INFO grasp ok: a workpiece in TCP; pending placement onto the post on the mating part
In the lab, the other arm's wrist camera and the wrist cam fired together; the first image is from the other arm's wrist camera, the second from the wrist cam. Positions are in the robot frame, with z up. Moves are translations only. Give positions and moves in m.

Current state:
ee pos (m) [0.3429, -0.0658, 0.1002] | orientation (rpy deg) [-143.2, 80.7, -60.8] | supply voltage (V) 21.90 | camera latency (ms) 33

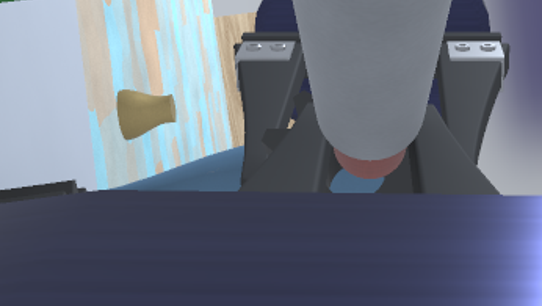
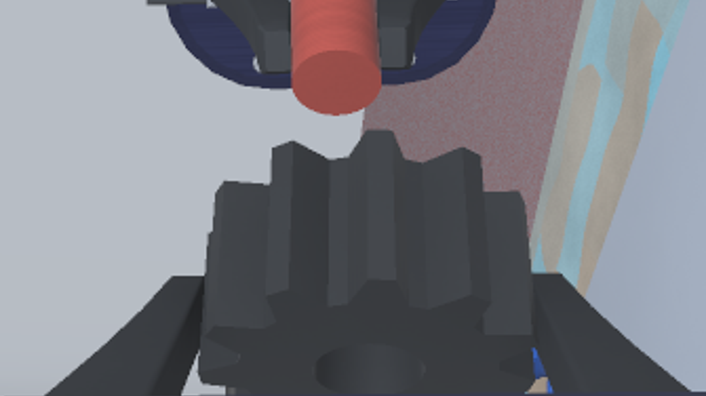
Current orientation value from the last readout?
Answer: [-143.2, 80.7, -60.8]
